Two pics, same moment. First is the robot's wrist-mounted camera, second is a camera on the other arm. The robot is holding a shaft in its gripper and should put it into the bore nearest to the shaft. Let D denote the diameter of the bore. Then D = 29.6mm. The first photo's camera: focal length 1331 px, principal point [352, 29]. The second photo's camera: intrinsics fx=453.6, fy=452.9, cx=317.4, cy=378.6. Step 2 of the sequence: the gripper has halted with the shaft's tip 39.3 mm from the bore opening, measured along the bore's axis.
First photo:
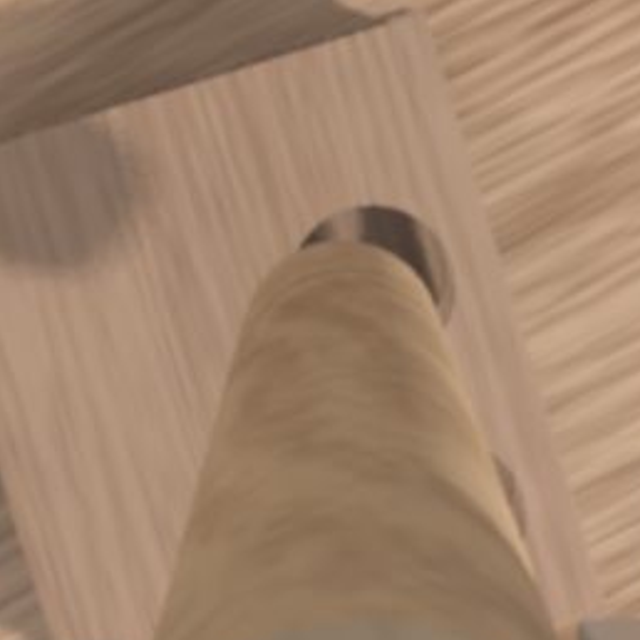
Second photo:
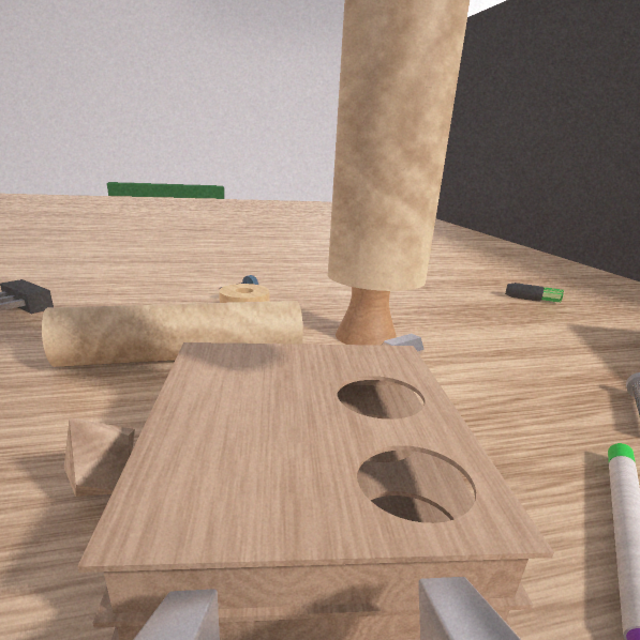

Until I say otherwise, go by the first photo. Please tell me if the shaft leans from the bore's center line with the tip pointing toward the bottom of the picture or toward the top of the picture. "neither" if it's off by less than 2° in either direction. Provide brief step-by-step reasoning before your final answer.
Tip at [341, 339]
50 mm back along its center line: [345, 448]
If it were straight, that would be at [346, 455]
The difference has a component of 7.0 px toward the top of the picture
At about 9.01 px/mm, that's 7.0 / 9.01 = 0.8 mm
Its tail end leans asin(0.8 / 50) = 1° that way, so its tip points toward the bottom of the picture
So: neither
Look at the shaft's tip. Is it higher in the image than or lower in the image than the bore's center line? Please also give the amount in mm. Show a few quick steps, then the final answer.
Tip at [341, 339], bore at [371, 288]
Gap along the axis ≈ 39.3 mm
Pushed straight in, it lands at [338, 282]
Its miss has a component of 5.3 px toward the top of the picture
Scale that way ≈ 5.61 px/mm
Offset = 5.3 / 5.61 = 0.9 mm
So: 0.9 mm higher
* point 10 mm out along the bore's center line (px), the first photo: [373, 300]
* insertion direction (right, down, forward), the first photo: [-0.02, -0.02, 1.00]
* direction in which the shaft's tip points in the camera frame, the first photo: [-0.02, -0.01, 1.00]
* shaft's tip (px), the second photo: [376, 277]
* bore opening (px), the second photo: [380, 395]
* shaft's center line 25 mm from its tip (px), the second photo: [385, 188]
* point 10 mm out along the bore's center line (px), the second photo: [384, 369]
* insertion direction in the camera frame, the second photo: [-0.05, 0.89, 0.45]
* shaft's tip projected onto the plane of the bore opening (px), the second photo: [363, 391]
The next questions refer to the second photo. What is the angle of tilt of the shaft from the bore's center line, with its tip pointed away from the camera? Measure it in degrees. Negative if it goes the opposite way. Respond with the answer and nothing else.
-1
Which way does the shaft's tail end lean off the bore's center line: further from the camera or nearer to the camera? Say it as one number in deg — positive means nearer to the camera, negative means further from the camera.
-1
